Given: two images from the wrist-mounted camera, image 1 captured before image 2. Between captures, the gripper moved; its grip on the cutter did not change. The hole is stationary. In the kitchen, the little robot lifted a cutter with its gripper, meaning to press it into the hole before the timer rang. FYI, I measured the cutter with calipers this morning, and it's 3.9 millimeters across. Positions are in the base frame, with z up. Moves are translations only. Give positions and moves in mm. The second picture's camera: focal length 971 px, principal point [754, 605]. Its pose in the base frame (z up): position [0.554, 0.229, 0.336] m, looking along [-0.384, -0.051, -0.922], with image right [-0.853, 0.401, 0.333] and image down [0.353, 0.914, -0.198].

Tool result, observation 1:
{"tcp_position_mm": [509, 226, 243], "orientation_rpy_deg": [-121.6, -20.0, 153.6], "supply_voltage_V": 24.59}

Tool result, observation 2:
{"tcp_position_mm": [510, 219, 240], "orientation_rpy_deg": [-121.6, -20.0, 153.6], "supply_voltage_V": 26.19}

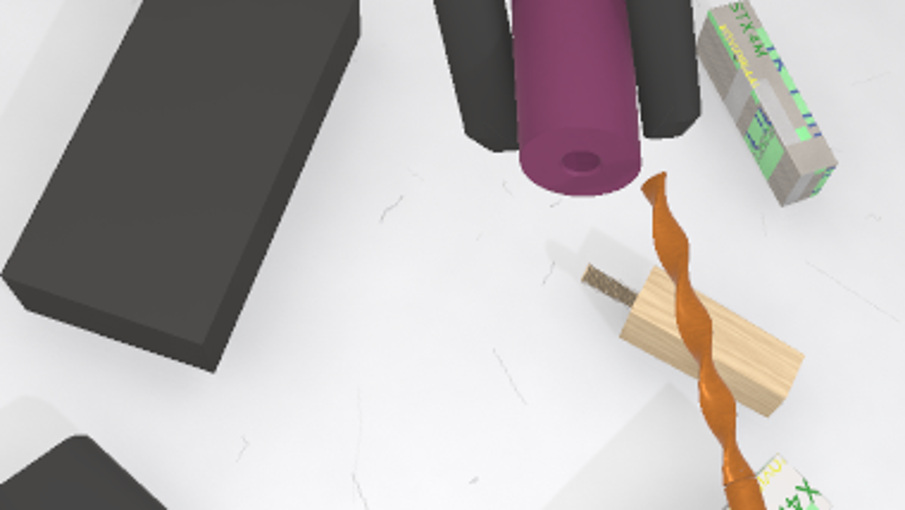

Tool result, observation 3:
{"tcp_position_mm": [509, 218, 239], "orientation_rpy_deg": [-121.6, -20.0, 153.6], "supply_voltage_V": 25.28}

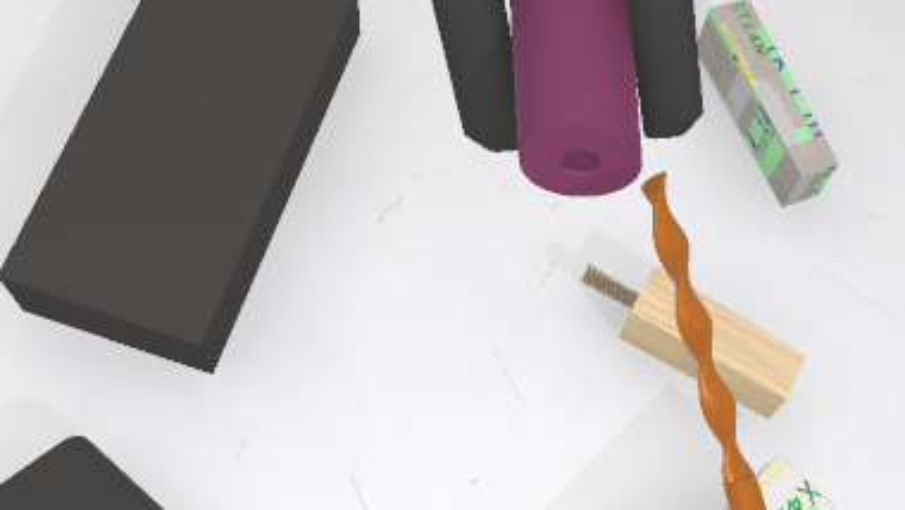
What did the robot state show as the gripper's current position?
[509, 218, 239]
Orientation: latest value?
[-121.6, -20.0, 153.6]
